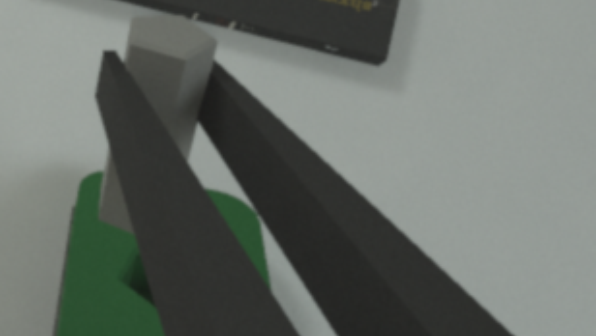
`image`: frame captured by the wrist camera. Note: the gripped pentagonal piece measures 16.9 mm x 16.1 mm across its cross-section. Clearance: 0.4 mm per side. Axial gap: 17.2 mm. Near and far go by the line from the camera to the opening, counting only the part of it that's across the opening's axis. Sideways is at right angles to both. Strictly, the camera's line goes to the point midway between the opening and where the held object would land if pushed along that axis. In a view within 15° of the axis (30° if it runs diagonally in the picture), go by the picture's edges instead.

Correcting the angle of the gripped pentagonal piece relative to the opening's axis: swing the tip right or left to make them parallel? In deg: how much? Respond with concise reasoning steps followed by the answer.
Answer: Tip at [132, 212]
30 mm back along its center line: [154, 107]
If it were straight, that would be at [156, 105]
The difference has a component of 1.1 px left
At about 5.13 px/mm, that's 1.1 / 5.13 = 0.2 mm
Its tail end leans asin(0.2 / 30) = 0° that way
=> 0°
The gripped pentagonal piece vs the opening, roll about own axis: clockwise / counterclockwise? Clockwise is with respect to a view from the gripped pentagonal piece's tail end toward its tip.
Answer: counterclockwise
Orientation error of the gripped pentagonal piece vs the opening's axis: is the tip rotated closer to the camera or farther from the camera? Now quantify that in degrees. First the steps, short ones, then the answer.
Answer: Tip at [132, 212]
30 mm back along its center line: [154, 107]
If it were straight, that would be at [156, 105]
The difference has a component of 2.5 px closer to the camera
At about 2.57 px/mm, that's 2.5 / 2.57 = 1.0 mm
Its tail end leans asin(1.0 / 30) = 2° that way, so its tip points farther from the camera
=> 2° farther
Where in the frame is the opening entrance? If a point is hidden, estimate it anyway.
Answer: [161, 278]
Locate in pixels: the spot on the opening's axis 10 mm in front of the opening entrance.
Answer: [169, 247]
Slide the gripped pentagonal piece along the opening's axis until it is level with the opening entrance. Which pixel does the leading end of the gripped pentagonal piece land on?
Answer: [119, 266]
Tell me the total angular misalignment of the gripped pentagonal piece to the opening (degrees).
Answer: 2
